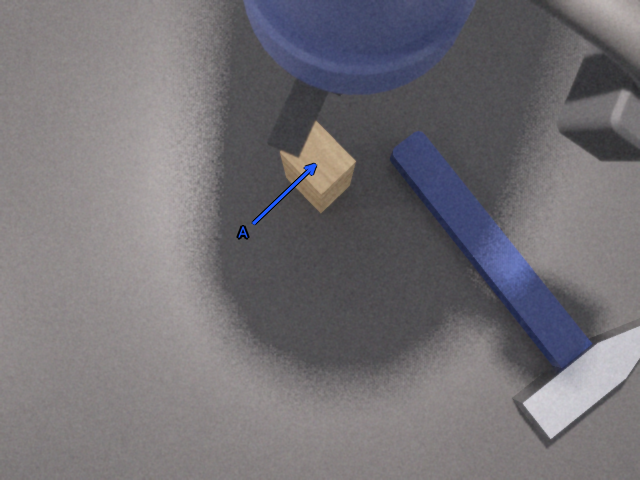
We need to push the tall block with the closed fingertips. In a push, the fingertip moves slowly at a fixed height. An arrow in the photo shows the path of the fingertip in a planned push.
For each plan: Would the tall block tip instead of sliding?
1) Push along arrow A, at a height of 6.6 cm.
Yes
